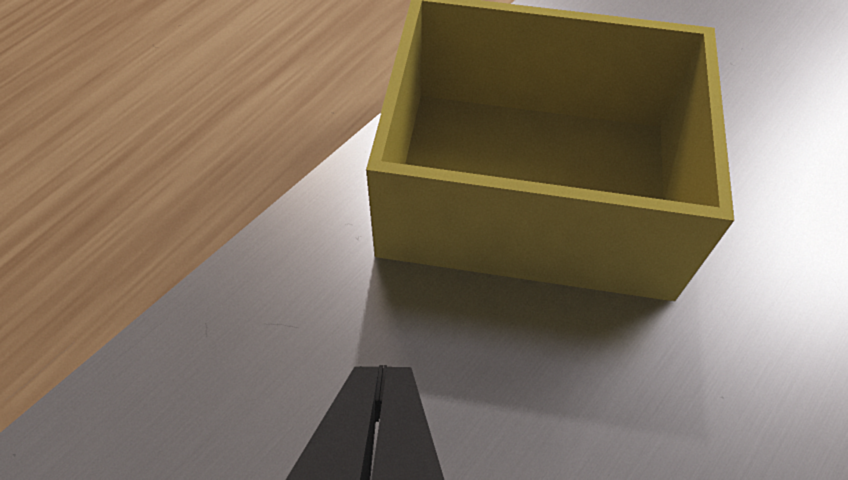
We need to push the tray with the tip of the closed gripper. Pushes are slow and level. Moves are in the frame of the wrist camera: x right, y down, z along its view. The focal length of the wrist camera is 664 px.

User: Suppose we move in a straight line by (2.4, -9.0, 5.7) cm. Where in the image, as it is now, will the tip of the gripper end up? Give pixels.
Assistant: (457, 97)

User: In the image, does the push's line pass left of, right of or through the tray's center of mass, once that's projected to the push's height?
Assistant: Left of it

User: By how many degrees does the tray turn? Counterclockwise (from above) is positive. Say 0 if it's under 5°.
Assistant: -33
